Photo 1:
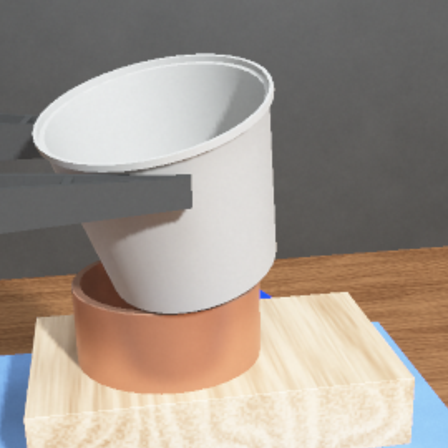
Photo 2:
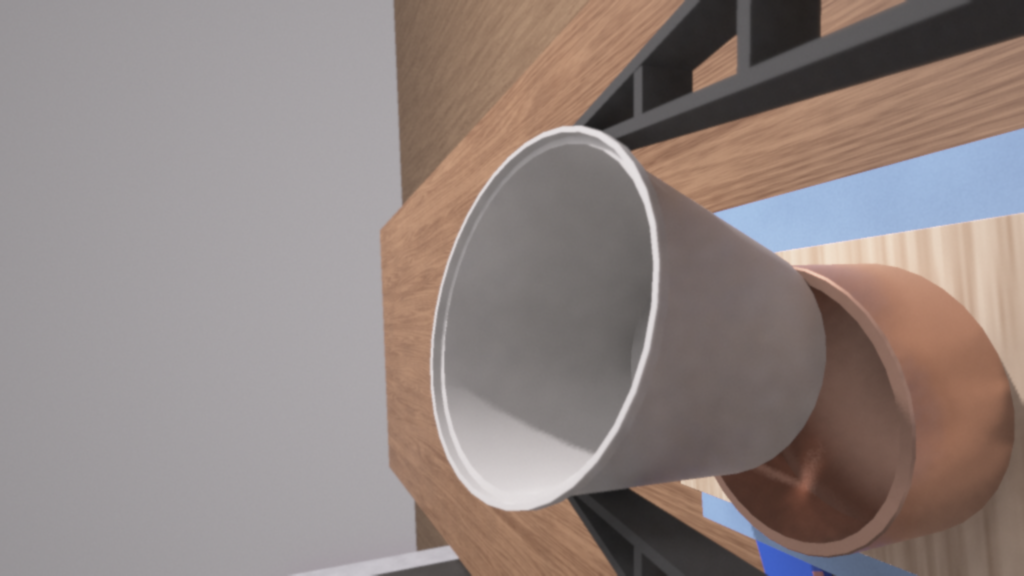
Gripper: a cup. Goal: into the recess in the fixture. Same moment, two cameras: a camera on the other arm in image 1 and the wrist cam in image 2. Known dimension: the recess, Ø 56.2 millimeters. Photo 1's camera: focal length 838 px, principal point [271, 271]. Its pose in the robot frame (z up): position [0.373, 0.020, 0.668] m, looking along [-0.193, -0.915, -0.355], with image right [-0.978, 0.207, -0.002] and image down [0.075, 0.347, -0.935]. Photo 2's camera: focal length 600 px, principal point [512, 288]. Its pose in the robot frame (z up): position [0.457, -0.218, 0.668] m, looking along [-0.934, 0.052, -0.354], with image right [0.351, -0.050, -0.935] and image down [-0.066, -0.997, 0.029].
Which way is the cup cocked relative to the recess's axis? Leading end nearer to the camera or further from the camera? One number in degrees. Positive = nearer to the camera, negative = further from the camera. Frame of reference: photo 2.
-14

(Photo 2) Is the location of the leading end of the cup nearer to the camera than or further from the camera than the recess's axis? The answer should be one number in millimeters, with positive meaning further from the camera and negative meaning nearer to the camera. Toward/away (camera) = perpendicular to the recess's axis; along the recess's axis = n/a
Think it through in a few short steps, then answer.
Photo 2: leading end at [713, 354], recess at [776, 405]
Photo 1: leading end at [194, 260], recess at [166, 277]
Let g be the gap along the axis, d the offset away from photo 2's camera, and s the offset downward in photo 2
s ≈ -12.7 mm
In photo 2 it looks 10.6 mm out along the axis: 0.73 g + 0.68 d + 0.04 s = 10.6
In photo 1 it looks 9.0 mm across the axis (right is positive): 0.98 d - 0.22 s = 9.0
Solving: g = 9.3 mm, d = 6.3 mm
So: 6.3

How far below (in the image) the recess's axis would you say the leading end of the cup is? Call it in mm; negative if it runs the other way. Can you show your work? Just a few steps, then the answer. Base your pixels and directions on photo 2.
Leading end at [713, 354], recess at [776, 405]
Gap along the axis ≈ 9.3 mm
Pushed straight in, it lands at [745, 351]
Its miss has a component of 57.3 px toward the top of the picture
Scale that way ≈ 4.53 px/mm
Offset = 57.3 / 4.53 = 12.6 mm
So: -12.6

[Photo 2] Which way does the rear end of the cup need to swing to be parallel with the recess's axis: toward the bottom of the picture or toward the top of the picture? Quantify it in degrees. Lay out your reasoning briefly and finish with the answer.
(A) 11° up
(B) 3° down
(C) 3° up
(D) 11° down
Leading end at [713, 354]
50 mm back along its center line: [535, 313]
If it were straight, that would be at [506, 371]
The difference has a component of 49.0 px toward the top of the picture
At about 5.25 px/mm, that's 49.0 / 5.25 = 9.3 mm
Its rear end leans asin(9.3 / 50) = 11° that way, so its leading end points toward the bottom of the picture
So: D
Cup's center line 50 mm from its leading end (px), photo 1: [156, 117]
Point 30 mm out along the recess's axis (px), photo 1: [162, 189]
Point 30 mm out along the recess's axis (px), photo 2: [660, 420]
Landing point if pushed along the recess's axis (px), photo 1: [195, 287]

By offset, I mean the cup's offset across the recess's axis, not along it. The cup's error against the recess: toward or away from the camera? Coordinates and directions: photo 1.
Toward

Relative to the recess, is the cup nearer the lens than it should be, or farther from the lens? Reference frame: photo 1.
Nearer
